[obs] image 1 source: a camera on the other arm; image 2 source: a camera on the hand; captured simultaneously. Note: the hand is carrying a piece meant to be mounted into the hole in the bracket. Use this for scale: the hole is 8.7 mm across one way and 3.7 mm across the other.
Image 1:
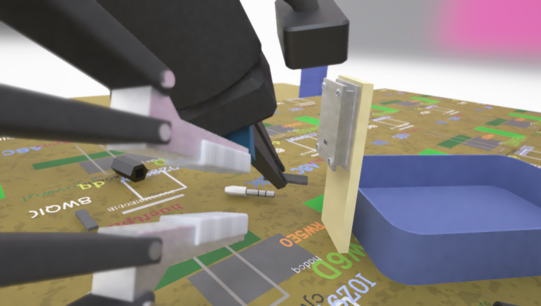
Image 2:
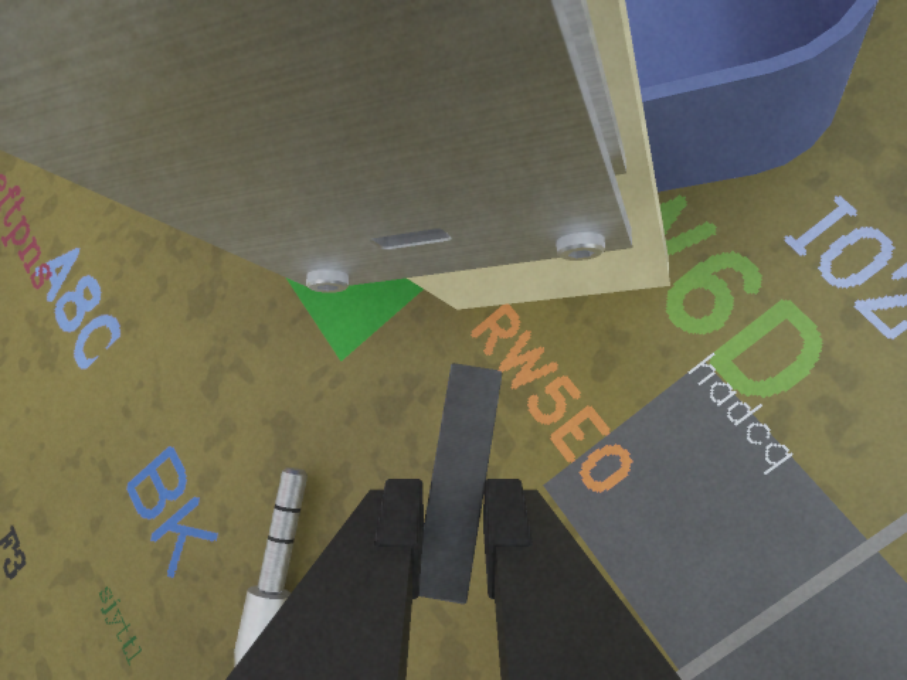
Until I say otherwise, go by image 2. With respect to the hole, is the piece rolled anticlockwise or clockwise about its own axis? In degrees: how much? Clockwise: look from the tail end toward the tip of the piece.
Clockwise, 20 deg

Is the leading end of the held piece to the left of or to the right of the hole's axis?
Right

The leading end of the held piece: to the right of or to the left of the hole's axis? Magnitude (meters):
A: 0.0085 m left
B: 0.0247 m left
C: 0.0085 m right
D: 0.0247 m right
C

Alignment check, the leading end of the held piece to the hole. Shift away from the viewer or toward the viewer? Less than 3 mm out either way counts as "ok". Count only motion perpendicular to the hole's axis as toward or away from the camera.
Toward

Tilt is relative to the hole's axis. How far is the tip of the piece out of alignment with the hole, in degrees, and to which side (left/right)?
11 degrees, right
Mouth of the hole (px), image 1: (325, 142)
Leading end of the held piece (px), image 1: (307, 180)
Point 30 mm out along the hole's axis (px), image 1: (286, 142)
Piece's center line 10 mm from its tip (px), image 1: (295, 179)
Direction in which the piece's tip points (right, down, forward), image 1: [0.99, 0.12, -0.01]
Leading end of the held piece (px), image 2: (476, 368)
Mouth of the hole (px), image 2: (410, 239)
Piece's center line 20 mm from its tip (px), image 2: (456, 494)
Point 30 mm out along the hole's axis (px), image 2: (413, 507)
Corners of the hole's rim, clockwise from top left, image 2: (369, 239), (439, 228), (451, 239), (383, 249)
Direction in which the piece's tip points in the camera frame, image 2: [0.17, -0.97, 0.18]
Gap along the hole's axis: 0.0102 m
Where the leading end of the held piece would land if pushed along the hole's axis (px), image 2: (474, 306)
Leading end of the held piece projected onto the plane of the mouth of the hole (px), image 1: (319, 180)
